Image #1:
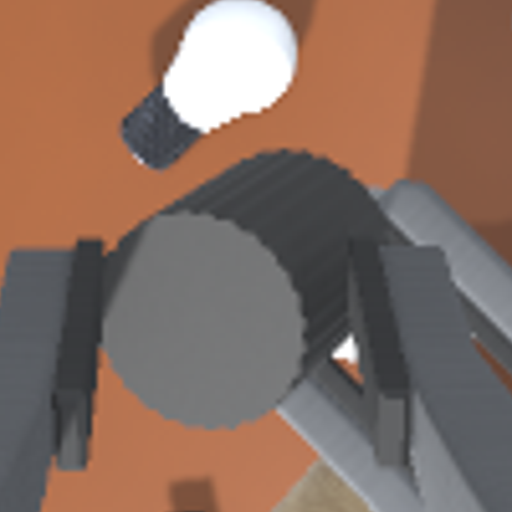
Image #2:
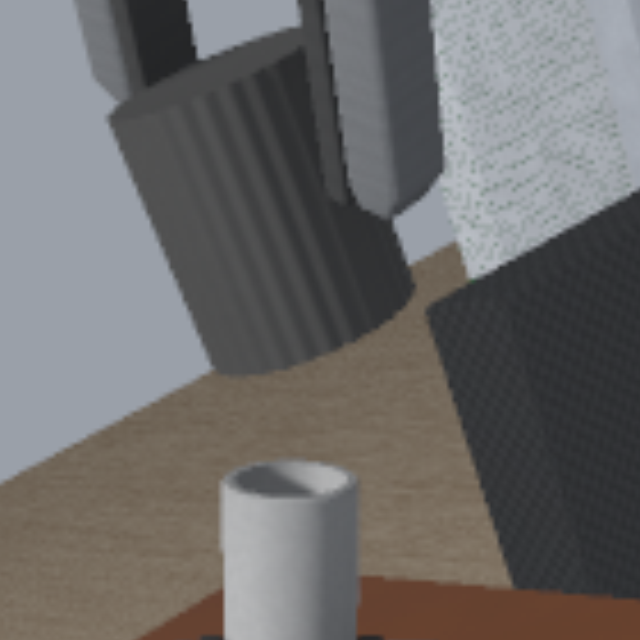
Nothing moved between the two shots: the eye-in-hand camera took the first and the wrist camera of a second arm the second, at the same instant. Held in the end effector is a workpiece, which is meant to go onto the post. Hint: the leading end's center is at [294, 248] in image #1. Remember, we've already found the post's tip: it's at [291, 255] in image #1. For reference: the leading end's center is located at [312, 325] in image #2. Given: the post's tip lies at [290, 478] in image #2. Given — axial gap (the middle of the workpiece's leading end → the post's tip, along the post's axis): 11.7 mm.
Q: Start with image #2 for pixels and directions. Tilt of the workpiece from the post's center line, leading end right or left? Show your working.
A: Leading end at [312, 325]
10 mm back along its center line: [260, 192]
If it were straight, that would be at [313, 179]
The difference has a component of 52.8 px left
At about 14.67 px/mm, that's 52.8 / 14.67 = 3.6 mm
Its rear end leans asin(3.6 / 10) = 21° that way, so its leading end points right
=> right

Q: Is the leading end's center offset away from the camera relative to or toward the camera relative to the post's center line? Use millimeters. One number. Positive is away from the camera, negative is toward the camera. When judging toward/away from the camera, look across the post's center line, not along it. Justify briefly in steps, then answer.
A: Leading end at [312, 325], post at [290, 478]
Gap along the axis ≈ 11.7 mm
Pushed straight on, it lands at [312, 484]
Its miss has a component of 5.8 px toward the camera
Scale that way ≈ 4.05 px/mm
Offset = 5.8 / 4.05 = 1.4 mm
=> -1.4

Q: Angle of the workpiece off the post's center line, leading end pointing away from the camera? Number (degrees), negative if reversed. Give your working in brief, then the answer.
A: If it were straight, the workpiece would be seen about 78° from end-on
It's seen about 74° from end-on
Its rear end leans 78 - 74 = 4° toward the camera, so its leading end points away from the camera
=> 4
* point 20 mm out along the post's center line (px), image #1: [245, 244]
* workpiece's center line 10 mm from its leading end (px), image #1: [244, 286]
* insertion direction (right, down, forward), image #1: [0.23, 0.00, 0.97]
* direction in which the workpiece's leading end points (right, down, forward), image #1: [0.41, -0.31, 0.86]
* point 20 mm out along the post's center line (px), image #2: [290, 202]
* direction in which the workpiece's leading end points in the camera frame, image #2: [0.37, 0.82, 0.44]
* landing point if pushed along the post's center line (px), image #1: [317, 255]
